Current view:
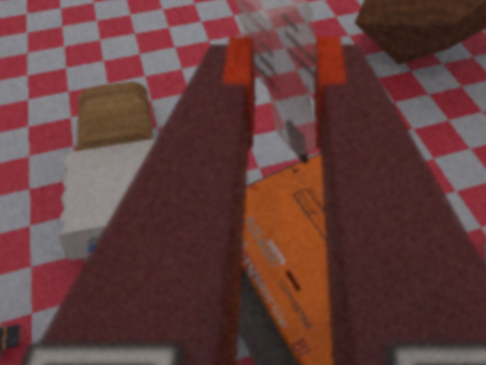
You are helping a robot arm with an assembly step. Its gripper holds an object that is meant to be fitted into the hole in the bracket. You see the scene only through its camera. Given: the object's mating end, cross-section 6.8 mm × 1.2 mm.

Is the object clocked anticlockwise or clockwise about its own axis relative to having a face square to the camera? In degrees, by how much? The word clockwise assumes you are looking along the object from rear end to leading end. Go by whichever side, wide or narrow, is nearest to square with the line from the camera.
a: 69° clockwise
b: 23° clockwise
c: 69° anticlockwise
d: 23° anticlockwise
d
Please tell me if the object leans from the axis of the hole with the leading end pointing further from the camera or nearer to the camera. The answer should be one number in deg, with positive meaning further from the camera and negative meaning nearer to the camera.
-1
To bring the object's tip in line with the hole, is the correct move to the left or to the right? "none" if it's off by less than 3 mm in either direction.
none
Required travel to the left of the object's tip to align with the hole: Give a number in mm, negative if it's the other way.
0
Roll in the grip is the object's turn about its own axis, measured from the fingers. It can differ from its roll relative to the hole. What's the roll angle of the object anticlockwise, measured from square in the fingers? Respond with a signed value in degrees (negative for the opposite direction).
29
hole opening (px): (293, 280)
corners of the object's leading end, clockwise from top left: (289, 147), (294, 145), (308, 162), (304, 165)
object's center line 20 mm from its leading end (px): (288, 92)
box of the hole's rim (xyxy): [284, 269, 301, 291]
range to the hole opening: 19.0 cm
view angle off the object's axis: 43°
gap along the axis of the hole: 56 mm
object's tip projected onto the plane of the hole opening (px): (293, 280)
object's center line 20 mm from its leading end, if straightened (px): (302, 93)
